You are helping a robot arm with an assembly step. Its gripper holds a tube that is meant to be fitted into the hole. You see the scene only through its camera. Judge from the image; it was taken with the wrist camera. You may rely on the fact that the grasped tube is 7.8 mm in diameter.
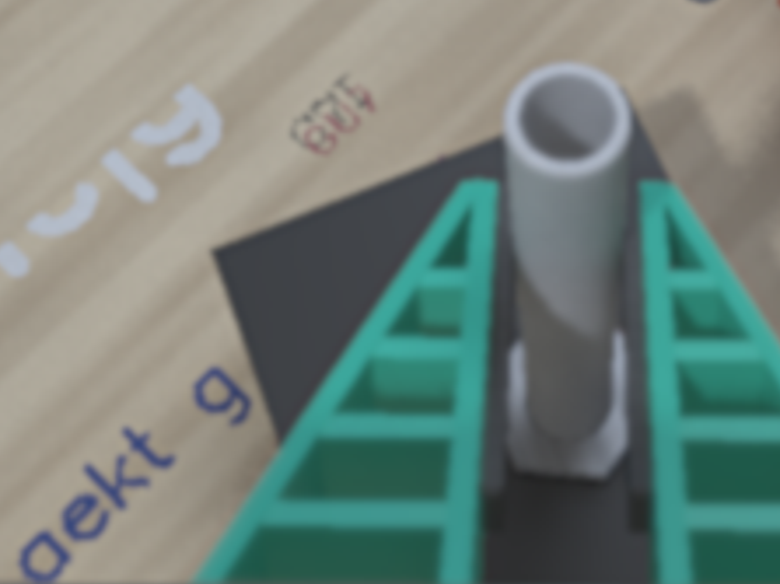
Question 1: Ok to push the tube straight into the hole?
Yes. It's lined up and straight, so push it straight in.

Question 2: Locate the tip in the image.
(568, 396)

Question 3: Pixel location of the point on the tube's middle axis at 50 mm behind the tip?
(567, 163)

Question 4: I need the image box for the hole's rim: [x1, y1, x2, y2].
[524, 352, 614, 441]

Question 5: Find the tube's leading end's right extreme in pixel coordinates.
(612, 397)

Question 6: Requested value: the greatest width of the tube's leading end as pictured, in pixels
86 px

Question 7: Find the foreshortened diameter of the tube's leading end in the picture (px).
85 px

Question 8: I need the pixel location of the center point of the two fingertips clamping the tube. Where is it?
(568, 203)

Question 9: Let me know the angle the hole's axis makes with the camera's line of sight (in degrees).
17.1°

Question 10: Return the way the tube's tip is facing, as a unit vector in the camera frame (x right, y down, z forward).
[0.00, 0.53, 0.85]

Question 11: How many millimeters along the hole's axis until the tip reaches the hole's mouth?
0.2 mm

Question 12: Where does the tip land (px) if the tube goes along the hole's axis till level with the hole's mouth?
(568, 397)
